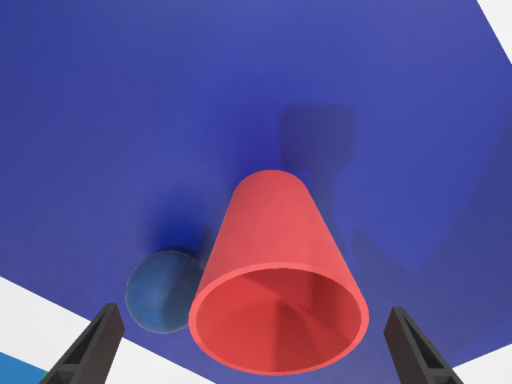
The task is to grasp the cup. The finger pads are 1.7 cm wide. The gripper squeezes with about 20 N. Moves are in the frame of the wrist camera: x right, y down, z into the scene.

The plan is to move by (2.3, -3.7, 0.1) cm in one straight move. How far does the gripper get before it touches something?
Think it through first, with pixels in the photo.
Path of the gripper's tip: (254, 318) to (312, 225)
Height above the table: 12.2 cm to 10.2 cm
Nothing is in the way.
Answer: All the way
